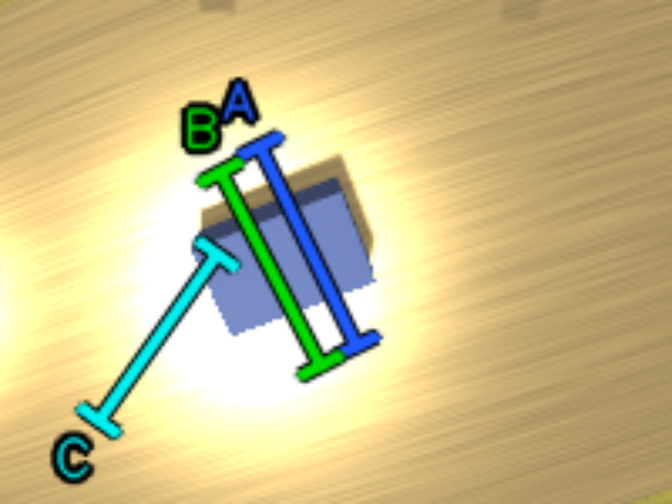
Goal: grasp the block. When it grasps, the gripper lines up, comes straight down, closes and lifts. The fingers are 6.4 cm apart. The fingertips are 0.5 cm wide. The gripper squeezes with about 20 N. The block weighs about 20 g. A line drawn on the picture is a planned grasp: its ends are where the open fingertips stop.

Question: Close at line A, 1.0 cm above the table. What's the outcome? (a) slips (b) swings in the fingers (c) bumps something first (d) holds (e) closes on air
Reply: d
